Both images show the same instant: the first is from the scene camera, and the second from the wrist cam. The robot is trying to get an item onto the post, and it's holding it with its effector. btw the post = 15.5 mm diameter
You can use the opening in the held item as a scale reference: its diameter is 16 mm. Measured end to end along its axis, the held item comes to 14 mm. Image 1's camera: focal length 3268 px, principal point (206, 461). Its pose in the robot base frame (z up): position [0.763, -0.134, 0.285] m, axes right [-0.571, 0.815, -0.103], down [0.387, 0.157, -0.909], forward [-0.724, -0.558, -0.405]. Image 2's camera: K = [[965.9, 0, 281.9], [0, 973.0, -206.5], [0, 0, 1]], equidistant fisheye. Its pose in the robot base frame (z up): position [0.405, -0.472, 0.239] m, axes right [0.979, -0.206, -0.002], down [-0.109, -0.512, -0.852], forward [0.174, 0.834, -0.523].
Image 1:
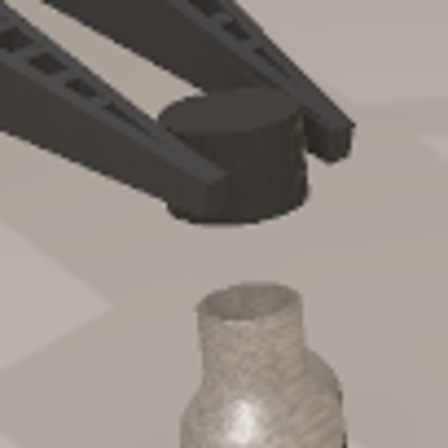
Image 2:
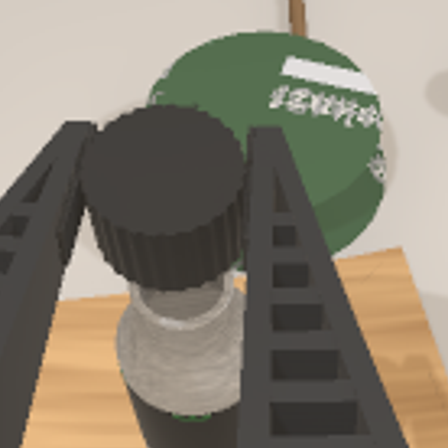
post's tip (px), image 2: (181, 282)
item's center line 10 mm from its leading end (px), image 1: (231, 135)
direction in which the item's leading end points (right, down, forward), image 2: [0.00, 0.85, 0.52]
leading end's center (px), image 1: (237, 201)
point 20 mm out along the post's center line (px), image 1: (235, 171)
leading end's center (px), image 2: (171, 226)
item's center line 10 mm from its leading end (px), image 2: (165, 183)
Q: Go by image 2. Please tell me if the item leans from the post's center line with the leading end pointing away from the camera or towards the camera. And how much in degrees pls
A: 0°
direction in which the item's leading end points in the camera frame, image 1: [0.10, 0.91, 0.40]
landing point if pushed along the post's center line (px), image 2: (181, 282)
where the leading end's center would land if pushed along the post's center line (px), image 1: (248, 301)
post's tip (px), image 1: (248, 301)
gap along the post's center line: 16 mm
